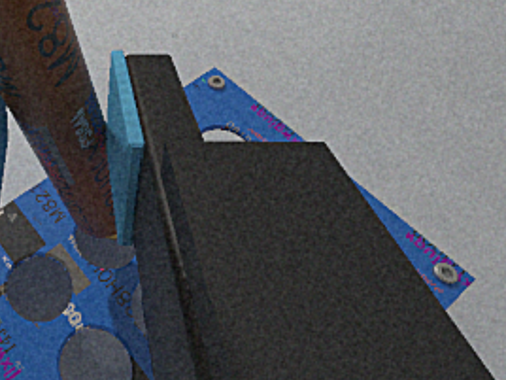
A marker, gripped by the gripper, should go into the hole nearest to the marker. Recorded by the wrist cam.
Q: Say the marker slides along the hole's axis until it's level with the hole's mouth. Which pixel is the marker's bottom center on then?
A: (114, 240)
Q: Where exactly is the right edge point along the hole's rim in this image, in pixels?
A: (138, 246)
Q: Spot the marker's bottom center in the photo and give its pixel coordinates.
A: (115, 238)
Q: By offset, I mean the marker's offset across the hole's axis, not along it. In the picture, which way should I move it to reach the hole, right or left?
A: left
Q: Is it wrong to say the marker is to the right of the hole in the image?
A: No
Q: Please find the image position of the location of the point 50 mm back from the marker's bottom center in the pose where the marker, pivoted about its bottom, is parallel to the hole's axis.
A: (139, 145)
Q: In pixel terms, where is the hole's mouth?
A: (107, 237)
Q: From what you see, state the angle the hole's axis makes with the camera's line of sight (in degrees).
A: 22°
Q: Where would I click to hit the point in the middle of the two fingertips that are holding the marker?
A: (56, 96)
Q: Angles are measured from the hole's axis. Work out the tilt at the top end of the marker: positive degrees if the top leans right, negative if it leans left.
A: -14°
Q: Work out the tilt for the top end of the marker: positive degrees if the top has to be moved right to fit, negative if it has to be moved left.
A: +14°
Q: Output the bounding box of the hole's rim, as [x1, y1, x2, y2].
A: [75, 207, 139, 268]
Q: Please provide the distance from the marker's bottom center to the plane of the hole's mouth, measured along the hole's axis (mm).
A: 1.9 mm
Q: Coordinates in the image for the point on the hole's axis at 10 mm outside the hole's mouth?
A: (110, 223)
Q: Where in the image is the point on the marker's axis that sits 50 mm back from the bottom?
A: (74, 148)
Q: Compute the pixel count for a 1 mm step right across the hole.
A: 3.6
